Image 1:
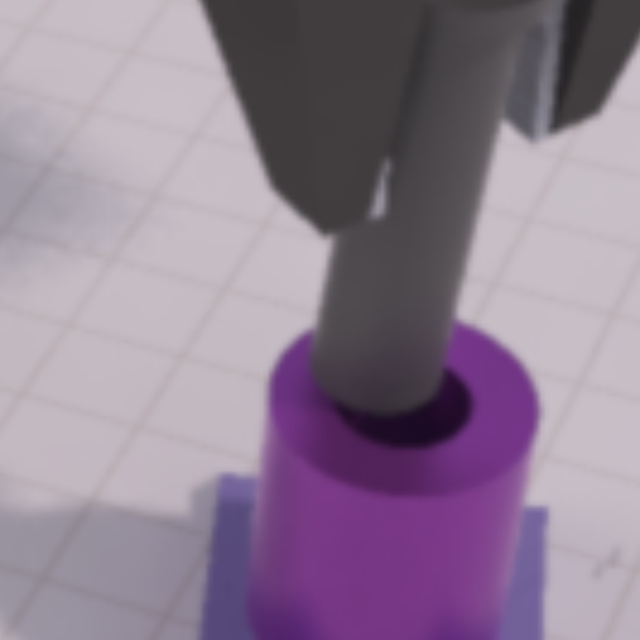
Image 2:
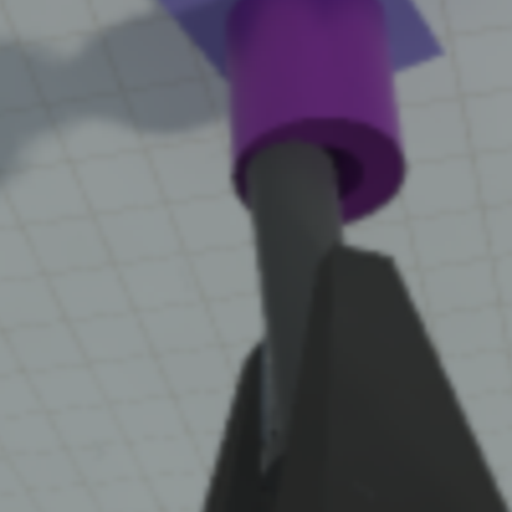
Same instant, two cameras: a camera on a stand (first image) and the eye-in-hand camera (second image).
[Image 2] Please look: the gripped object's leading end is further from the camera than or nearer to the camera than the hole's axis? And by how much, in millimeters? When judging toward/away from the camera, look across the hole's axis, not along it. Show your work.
Image 2: leading end at (289, 171), hole at (319, 175)
Image 1: leading end at (374, 365), hole at (403, 400)
Let g be the gap along the axis, d the offset away from image 2's camera, and s the offset to the right in image 2
s ≈ -2.6 mm
In image 2 it looks -0.6 mm out along the axis: 0.77 g + 0.64 d + 0.01 s = -0.6
In image 1 it looks 1.9 mm out along the axis: 0.71 g - 0.66 d - 0.26 s = 1.9
Solving: g = 0.4 mm, d = -1.4 mm
Final answer: Nearer, 1.4 mm

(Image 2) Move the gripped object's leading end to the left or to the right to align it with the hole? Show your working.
Leading end at (289, 171), hole at (319, 175)
Gap along the axis ≈ 0.4 mm
Pushed straight in, it lands at (289, 168)
Its miss has a component of 28.8 px to the left
Scale that way ≈ 10.93 px/mm
Offset = 28.8 / 10.93 = 2.6 mm
Final answer: Right
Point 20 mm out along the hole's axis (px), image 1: (439, 152)
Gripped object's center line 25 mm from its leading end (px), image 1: (443, 49)
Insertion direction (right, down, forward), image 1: [0.07, 0.69, 0.72]
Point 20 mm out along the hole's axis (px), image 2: (335, 357)
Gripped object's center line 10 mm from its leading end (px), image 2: (301, 256)
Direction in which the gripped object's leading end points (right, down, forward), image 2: [-0.09, -0.74, 0.67]
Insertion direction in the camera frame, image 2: [-0.04, -0.76, 0.65]
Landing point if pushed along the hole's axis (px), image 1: (374, 370)
